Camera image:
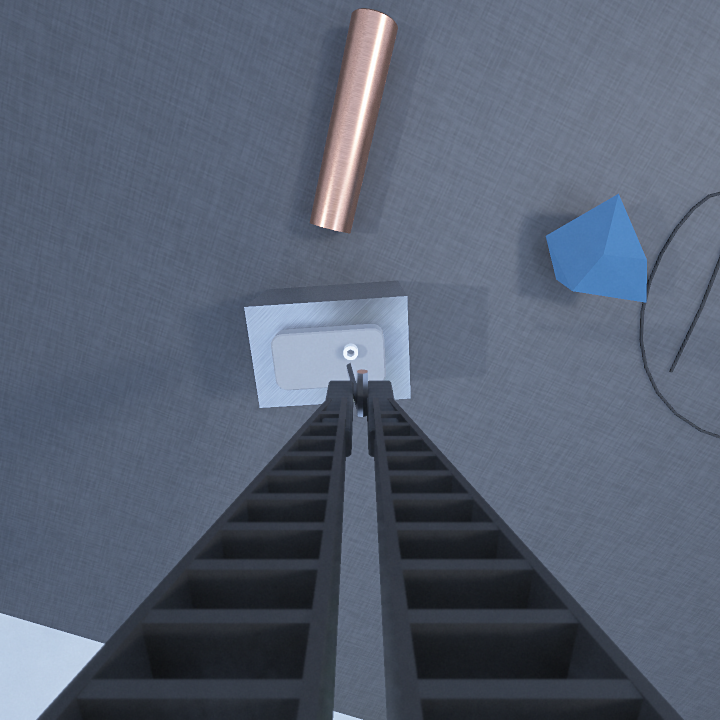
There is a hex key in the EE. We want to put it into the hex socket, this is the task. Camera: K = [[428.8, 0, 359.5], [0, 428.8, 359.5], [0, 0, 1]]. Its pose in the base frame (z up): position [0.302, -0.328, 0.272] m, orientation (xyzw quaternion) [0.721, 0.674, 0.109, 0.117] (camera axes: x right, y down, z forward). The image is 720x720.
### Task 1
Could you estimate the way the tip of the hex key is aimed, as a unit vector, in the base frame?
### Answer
[-0.05, -0.12, -0.99]
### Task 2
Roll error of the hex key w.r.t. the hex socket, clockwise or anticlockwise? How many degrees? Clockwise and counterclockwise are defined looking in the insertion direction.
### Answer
Unclear from this view: somewhere between 20° clockwise and 12° anticlockwise. A closer look or another angle would help.
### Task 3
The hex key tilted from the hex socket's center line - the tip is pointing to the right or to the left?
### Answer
left
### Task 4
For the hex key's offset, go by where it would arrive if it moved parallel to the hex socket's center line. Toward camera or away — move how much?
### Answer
7 mm away from the camera.
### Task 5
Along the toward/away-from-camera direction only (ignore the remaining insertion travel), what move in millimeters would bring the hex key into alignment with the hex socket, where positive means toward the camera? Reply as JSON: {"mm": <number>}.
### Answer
{"mm": -7}
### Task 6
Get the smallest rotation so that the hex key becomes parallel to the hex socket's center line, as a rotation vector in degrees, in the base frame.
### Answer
[7, -3, 0]
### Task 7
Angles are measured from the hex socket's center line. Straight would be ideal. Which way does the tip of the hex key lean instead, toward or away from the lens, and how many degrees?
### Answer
Toward the lens, 2°
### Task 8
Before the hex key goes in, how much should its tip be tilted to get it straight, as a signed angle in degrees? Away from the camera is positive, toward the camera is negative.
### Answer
+2°
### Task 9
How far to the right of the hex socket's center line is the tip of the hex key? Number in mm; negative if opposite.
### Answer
0
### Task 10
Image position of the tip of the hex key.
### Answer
[350, 366]
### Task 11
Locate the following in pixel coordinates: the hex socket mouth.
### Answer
[350, 353]
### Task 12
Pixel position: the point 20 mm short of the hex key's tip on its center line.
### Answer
[356, 387]
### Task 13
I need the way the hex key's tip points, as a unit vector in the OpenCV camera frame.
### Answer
[-0.12, -0.35, 0.93]
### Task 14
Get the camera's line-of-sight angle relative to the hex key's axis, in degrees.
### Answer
22
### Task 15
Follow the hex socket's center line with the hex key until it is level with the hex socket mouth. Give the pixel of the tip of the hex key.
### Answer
[352, 339]
